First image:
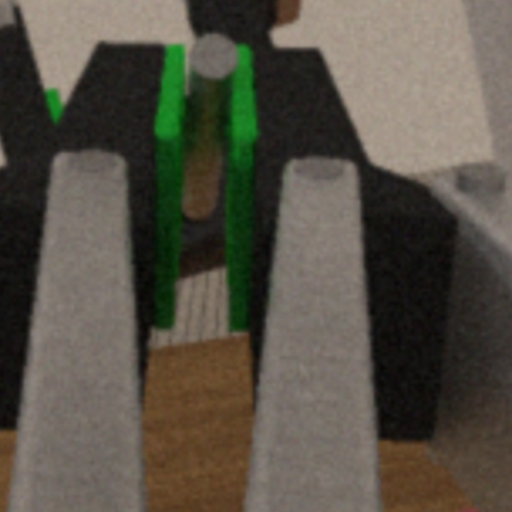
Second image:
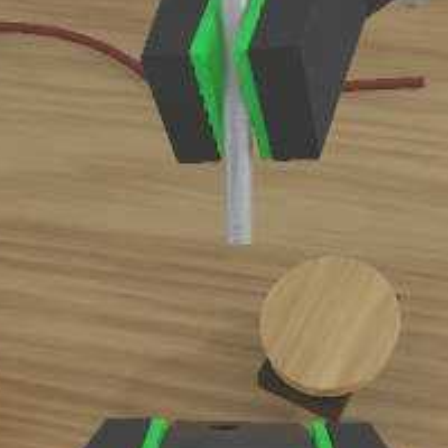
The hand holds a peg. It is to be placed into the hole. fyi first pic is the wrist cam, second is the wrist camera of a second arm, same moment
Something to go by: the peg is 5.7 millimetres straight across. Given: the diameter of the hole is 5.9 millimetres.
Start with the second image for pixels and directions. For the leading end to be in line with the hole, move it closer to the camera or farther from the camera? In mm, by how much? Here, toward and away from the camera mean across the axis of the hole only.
Closer, 10.2 mm
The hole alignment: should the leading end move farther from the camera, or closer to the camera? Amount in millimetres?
Closer, 10.2 mm
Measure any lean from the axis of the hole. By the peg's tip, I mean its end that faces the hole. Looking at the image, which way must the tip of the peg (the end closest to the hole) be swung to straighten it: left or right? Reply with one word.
left
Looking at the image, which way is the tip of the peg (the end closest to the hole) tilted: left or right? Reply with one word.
right
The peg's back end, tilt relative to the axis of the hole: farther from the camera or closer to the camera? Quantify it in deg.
0°
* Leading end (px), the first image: (196, 201)
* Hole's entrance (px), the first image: (192, 208)
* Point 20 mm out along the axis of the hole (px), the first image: (192, 170)
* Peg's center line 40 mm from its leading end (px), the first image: (209, 90)
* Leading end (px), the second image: (239, 244)
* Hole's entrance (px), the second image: (223, 426)
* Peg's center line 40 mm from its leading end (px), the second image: (235, 16)
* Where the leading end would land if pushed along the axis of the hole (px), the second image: (236, 417)
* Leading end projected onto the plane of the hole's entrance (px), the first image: (196, 263)
